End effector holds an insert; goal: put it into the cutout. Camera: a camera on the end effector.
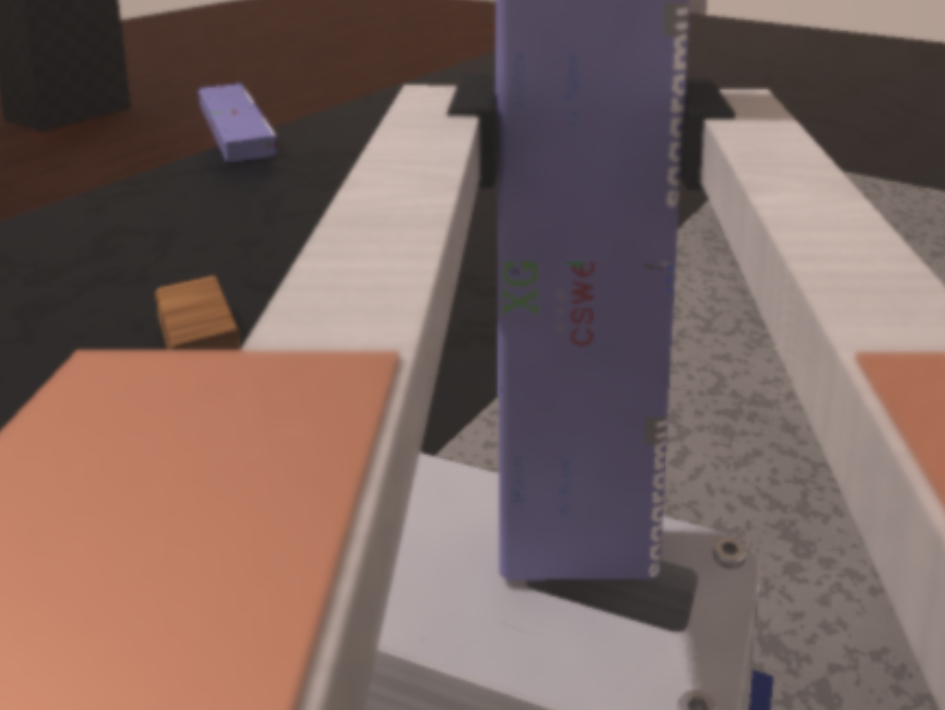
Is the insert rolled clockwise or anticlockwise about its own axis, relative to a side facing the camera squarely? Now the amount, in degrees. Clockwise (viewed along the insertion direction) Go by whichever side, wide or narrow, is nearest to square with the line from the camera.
2.9° anticlockwise
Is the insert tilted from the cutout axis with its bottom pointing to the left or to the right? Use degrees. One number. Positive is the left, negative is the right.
0.0
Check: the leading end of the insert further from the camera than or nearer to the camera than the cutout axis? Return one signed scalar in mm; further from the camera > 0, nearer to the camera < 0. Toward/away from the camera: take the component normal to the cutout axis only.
+3.9
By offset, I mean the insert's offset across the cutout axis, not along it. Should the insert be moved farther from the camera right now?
No
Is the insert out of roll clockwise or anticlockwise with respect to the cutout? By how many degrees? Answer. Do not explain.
20.1° anticlockwise
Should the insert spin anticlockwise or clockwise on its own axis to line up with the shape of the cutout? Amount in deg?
20.1° clockwise
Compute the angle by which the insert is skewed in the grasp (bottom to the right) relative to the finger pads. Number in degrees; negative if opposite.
+0.1
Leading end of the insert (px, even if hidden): [578, 552]
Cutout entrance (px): [612, 578]
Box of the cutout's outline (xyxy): [521, 529, 700, 636]
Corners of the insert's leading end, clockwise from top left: [506, 527], [649, 526], [656, 578], [502, 579]
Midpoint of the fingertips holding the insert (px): [586, 112]
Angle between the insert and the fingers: 89.8°
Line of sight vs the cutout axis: 44.9°
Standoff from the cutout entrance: 1.2 mm
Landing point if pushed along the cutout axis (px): [578, 557]
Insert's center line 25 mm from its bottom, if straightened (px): [581, 423]
